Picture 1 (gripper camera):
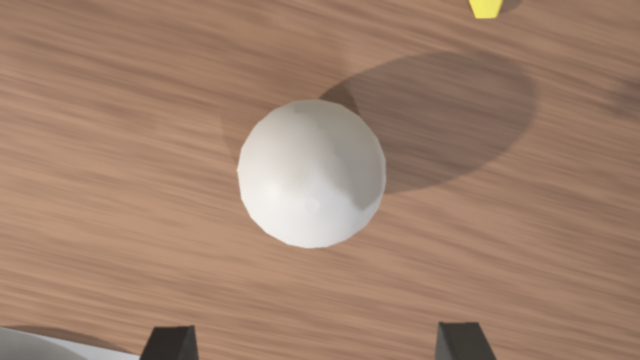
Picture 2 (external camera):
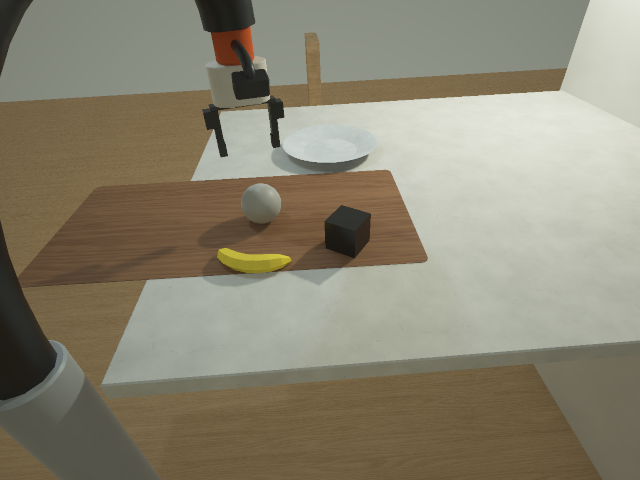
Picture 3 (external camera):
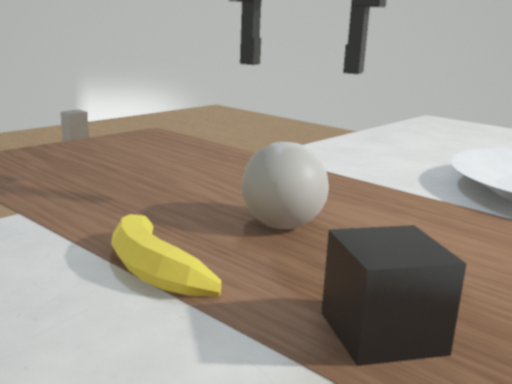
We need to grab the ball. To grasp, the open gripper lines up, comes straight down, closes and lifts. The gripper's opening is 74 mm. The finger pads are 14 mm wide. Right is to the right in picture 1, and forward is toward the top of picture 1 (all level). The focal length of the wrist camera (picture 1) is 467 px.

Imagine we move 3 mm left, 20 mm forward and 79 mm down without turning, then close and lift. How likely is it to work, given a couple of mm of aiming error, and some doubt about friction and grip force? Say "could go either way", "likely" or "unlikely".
could go either way
